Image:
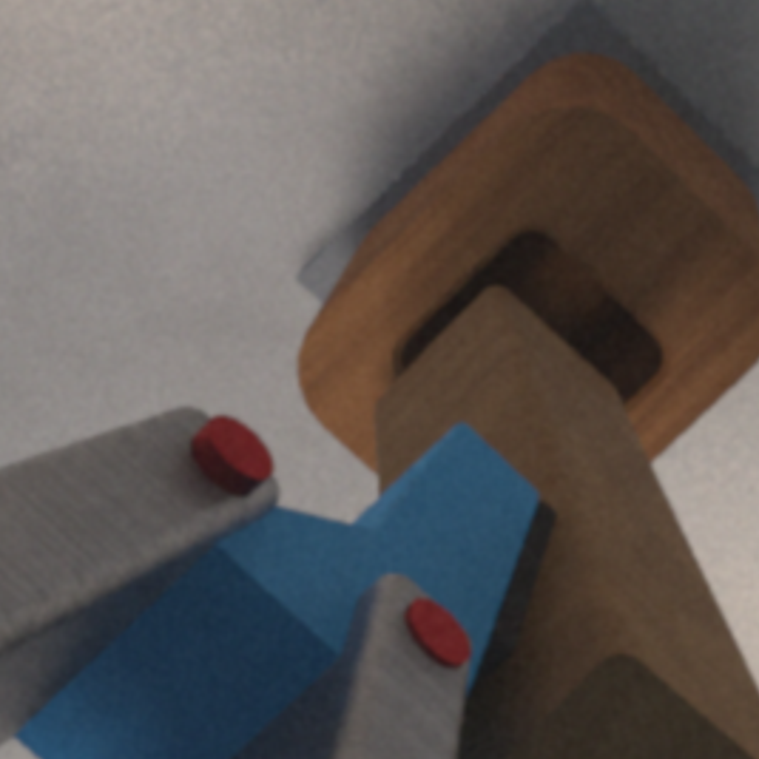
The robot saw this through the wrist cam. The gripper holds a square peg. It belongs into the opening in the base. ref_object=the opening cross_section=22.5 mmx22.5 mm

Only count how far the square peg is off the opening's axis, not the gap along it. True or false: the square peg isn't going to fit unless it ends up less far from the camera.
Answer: True
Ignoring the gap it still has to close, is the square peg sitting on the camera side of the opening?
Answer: No
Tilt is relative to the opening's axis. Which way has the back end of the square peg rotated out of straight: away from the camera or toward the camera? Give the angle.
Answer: Toward the camera, 4°
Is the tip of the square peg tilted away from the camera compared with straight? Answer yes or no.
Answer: yes
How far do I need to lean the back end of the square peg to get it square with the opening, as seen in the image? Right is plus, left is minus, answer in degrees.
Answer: -9°
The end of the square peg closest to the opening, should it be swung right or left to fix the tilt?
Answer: It should be swung right.
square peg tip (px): [497, 403]
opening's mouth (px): [532, 359]
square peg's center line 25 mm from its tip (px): [518, 482]
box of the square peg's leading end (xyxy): [365, 279, 623, 524]
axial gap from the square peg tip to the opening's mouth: 3.9 mm
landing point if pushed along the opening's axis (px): [500, 391]
